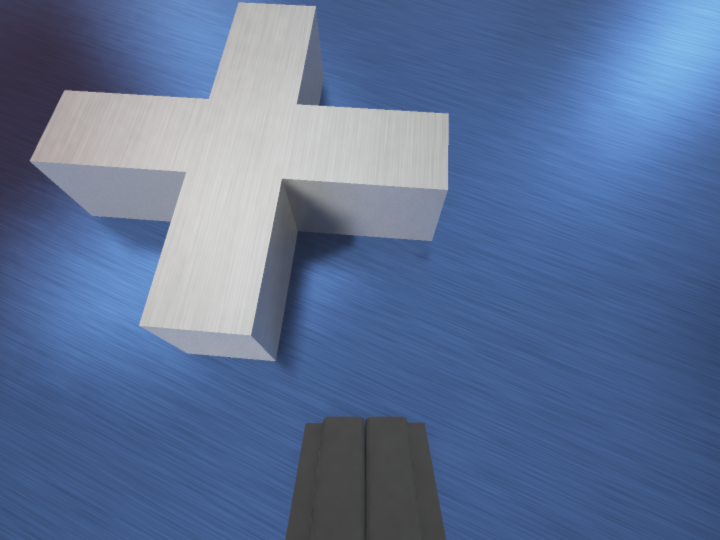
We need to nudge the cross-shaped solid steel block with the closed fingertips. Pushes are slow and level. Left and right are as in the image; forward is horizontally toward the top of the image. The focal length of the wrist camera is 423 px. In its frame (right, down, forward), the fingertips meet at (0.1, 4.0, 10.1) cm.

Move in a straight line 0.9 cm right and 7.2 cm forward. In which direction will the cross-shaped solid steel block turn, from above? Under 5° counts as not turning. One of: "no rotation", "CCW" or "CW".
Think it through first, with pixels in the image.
The push goes from (365, 436) to (392, 184).
In the image, it goes mostly up.
The center of mass is at (255, 168). Projected to the push's height, it's at (262, 186).
The push's line passes right of the center of mass.
Pushing up, right of the center of mass, turns it counterclockwise.
Answer: CCW
